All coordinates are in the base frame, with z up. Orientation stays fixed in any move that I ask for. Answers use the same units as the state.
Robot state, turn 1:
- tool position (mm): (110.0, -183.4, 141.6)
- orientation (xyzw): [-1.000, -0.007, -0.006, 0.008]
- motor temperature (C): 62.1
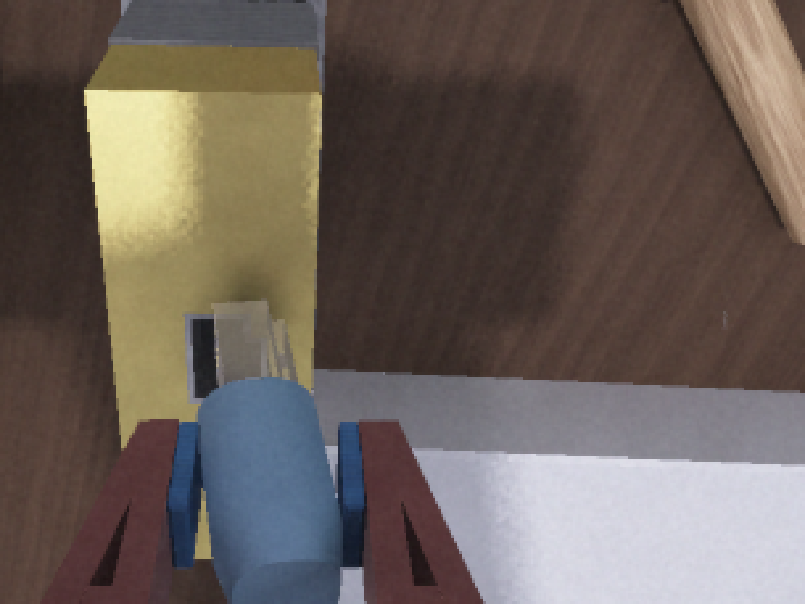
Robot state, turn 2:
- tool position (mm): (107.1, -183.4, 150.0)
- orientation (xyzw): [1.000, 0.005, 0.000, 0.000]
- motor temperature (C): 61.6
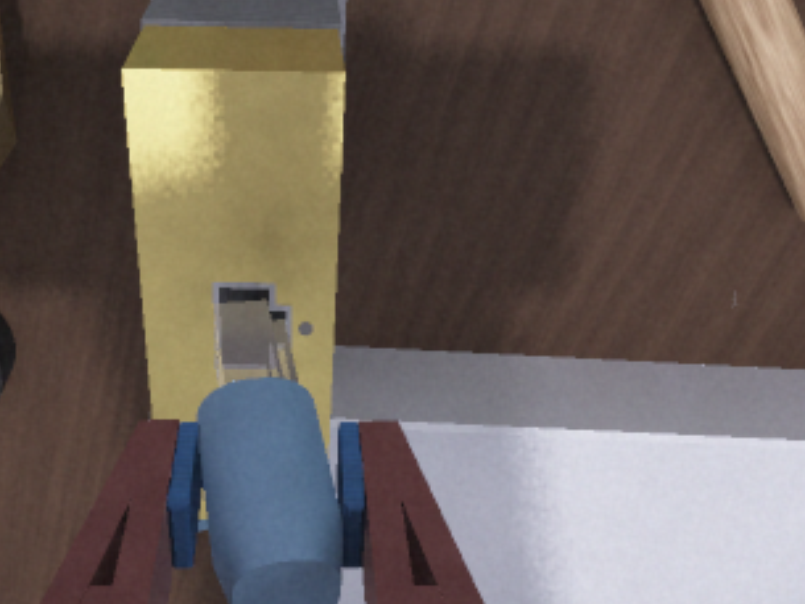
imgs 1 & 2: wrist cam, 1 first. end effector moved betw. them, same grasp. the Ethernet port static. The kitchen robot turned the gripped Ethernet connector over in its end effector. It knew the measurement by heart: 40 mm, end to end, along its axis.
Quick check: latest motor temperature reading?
61.6 C
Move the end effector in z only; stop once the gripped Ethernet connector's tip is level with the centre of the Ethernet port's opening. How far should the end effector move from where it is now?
(0.0, 0.0, -11.8)
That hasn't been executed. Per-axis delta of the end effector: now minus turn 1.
(-2.9, 0.0, 8.4)
